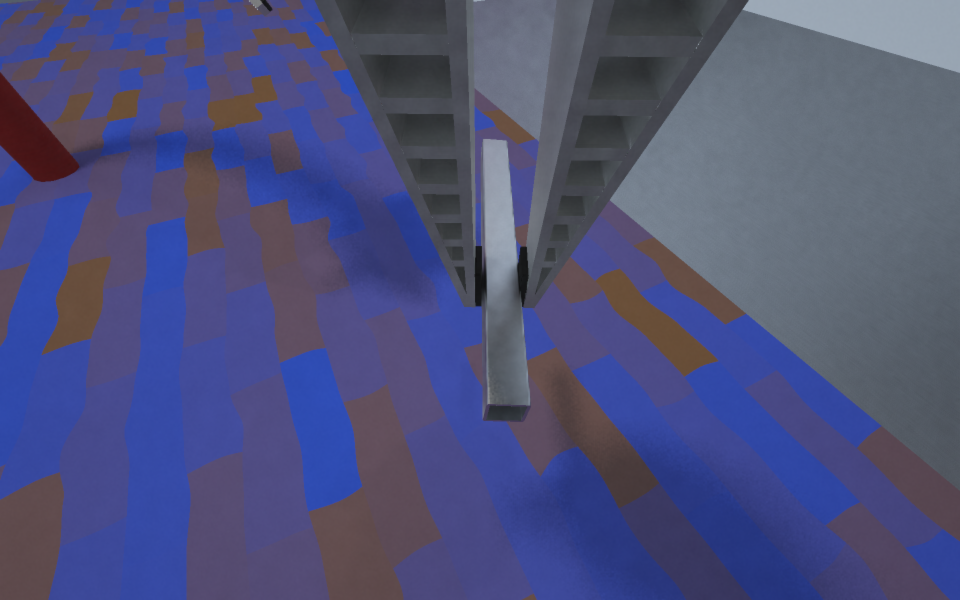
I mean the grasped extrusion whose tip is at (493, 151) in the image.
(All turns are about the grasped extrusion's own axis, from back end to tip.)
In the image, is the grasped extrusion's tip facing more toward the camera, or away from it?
Away
